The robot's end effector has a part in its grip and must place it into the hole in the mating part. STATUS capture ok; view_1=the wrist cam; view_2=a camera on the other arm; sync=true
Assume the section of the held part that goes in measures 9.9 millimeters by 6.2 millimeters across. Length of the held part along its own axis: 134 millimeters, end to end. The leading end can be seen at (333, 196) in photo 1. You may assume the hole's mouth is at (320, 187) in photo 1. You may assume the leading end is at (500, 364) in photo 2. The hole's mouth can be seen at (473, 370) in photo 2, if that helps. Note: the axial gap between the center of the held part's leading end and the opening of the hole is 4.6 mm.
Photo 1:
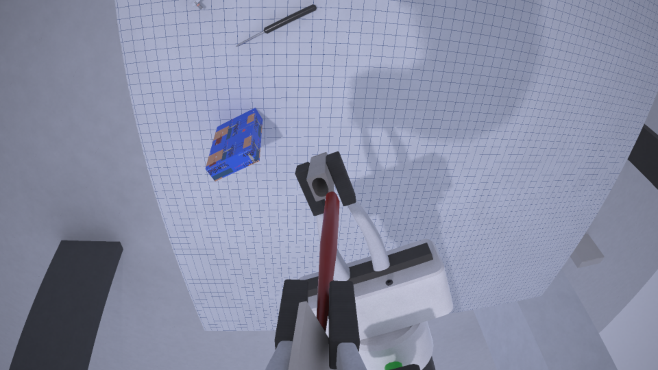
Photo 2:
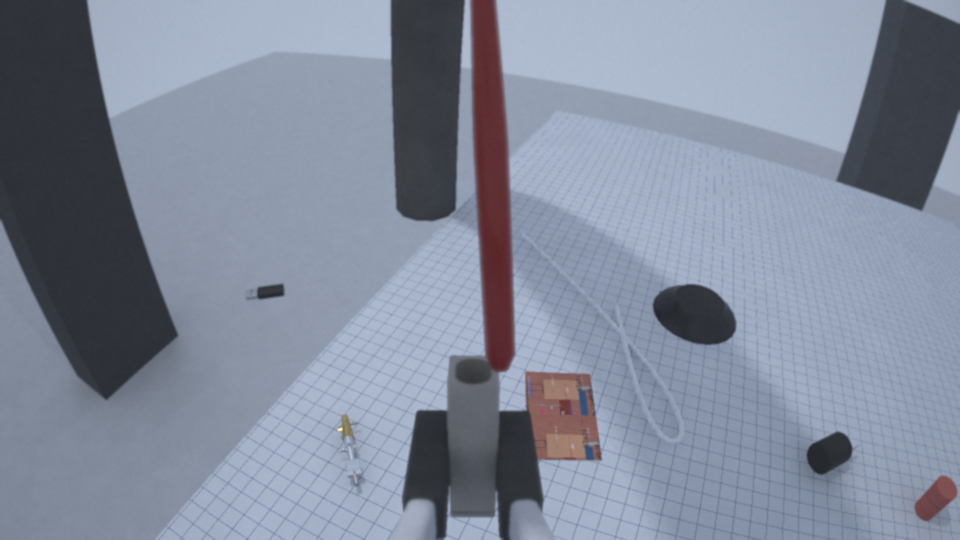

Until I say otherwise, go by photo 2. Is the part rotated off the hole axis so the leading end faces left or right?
right

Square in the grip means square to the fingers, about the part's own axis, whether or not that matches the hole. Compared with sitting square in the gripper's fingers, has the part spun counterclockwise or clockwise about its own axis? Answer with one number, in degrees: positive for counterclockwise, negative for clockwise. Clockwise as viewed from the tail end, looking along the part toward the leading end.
23

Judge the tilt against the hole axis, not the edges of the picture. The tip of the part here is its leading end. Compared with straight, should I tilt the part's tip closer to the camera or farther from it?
Closer to the camera.

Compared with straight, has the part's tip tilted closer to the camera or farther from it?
Farther from the camera.

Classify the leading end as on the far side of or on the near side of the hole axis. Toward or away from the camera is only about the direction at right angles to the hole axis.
near side

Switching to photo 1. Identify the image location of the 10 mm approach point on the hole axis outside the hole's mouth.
(319, 194)

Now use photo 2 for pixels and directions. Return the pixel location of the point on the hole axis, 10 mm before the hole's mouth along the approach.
(473, 330)

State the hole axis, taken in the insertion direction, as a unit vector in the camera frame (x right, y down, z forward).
[-0.01, 0.95, 0.31]

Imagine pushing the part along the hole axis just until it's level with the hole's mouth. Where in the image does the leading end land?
(499, 383)

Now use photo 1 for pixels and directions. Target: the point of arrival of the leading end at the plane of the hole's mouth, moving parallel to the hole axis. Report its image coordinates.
(333, 192)

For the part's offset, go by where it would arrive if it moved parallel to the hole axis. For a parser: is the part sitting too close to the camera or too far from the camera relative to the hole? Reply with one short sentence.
It is too far from the camera.
